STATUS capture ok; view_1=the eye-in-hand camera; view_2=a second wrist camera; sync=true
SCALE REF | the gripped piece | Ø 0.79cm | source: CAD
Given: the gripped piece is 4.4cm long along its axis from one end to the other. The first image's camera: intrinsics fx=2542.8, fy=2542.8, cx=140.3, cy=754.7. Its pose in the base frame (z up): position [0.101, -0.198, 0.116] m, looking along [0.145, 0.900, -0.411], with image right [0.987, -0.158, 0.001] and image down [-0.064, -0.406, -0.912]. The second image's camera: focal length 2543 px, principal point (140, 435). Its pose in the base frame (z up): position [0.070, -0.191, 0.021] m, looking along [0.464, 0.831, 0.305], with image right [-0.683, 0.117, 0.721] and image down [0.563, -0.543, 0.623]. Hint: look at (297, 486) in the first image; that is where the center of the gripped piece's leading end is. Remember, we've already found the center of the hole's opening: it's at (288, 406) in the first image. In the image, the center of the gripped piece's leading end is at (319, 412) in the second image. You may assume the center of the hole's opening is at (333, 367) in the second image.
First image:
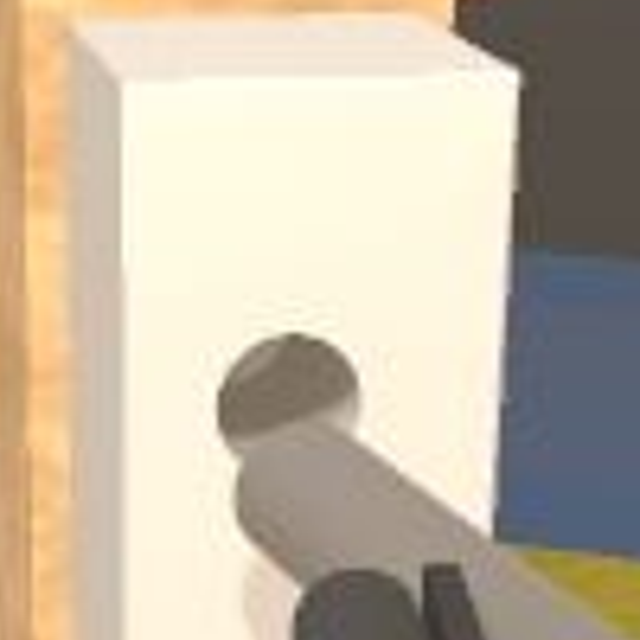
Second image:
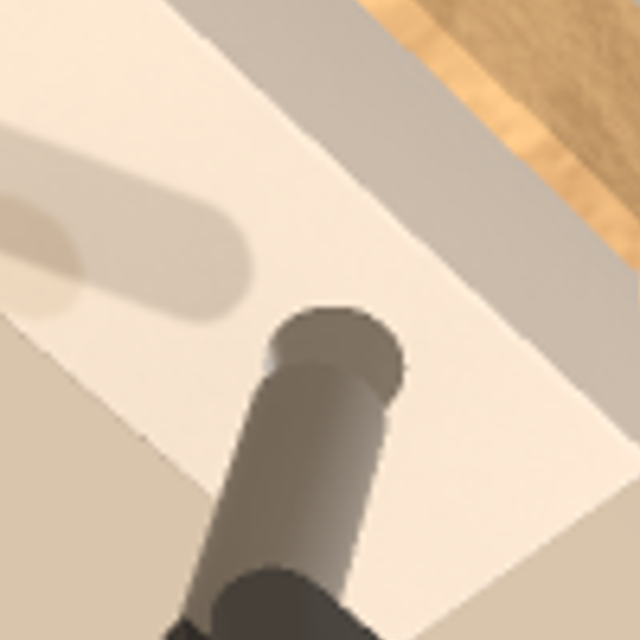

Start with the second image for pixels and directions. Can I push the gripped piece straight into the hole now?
Not yet. Tilt the gripped piece's tail end 7° to the right and 7° nearer to the camera, pivoting on its leading end. Move the gripped piece 0.5 mm to the right and 2.3 mm further from the camera. Then slide it straight in.
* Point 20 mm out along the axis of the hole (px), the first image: (372, 519)
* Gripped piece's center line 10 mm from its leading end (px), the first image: (371, 547)
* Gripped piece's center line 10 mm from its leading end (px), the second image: (285, 527)
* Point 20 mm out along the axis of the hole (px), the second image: (313, 560)
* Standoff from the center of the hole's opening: 8.8 mm
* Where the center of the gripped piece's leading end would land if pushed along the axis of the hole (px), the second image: (328, 334)
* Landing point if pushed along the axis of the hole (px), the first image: (264, 439)
